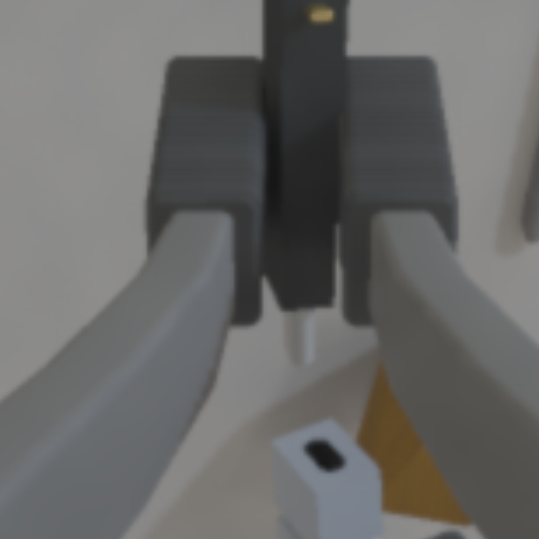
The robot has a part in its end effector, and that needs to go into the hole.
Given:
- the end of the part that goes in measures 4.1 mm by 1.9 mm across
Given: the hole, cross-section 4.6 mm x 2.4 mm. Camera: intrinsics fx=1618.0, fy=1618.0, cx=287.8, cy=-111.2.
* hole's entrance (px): (324, 455)
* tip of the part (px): (297, 353)
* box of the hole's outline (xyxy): [303, 438, 346, 472]
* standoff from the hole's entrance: 10.4 mm
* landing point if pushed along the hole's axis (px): (304, 463)

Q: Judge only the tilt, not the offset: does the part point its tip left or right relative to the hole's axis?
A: left

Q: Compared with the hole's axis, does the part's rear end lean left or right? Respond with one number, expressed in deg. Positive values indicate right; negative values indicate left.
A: 4

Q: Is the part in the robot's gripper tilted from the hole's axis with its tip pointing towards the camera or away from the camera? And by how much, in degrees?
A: towards, 5°

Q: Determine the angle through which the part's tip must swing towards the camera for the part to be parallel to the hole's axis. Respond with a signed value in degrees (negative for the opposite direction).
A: -5

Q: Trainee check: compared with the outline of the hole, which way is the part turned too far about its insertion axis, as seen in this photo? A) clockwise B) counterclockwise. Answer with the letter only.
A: A

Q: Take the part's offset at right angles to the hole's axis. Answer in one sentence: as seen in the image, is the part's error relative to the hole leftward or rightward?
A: Its error is leftward.

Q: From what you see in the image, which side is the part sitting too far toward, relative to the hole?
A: The left

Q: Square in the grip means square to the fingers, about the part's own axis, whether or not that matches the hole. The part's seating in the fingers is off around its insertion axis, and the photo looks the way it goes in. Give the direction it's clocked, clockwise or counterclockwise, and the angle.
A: counterclockwise, 14°

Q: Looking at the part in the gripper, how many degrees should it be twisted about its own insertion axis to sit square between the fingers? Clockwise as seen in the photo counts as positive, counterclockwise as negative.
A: 14°
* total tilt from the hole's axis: 7°
